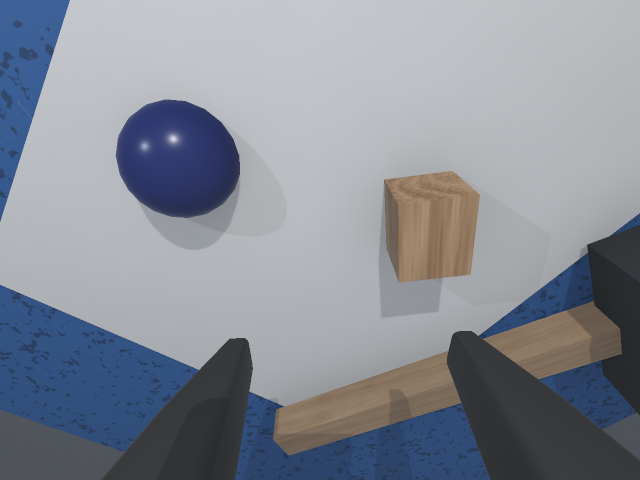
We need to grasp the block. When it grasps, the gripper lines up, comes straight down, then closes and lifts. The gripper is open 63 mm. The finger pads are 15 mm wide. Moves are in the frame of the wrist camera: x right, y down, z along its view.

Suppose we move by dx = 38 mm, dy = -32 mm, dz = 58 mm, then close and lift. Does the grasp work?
Yes.
